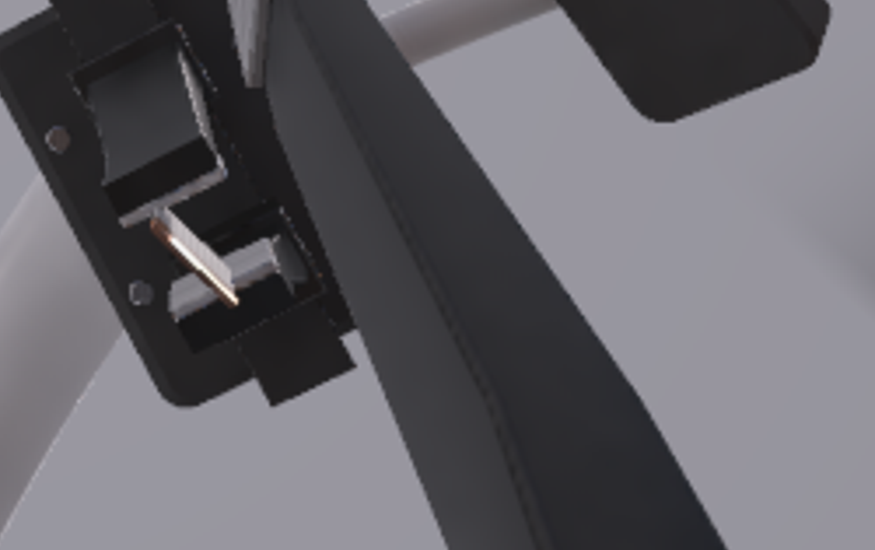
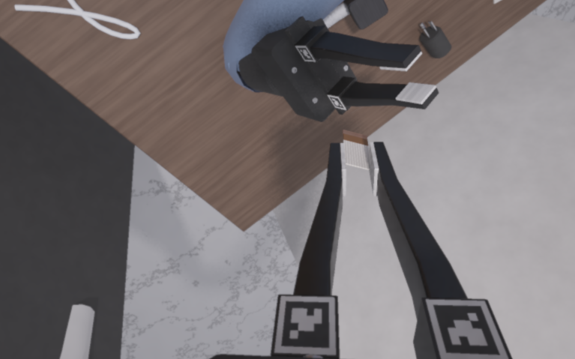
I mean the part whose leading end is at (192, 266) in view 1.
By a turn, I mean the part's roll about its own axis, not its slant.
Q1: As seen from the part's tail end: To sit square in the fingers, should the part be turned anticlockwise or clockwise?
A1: Anticlockwise
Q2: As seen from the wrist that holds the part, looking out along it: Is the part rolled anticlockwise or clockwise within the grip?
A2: Clockwise
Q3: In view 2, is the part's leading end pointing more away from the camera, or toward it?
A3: Away
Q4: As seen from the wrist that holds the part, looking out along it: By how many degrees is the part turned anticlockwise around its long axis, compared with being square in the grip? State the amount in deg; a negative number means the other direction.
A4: -18
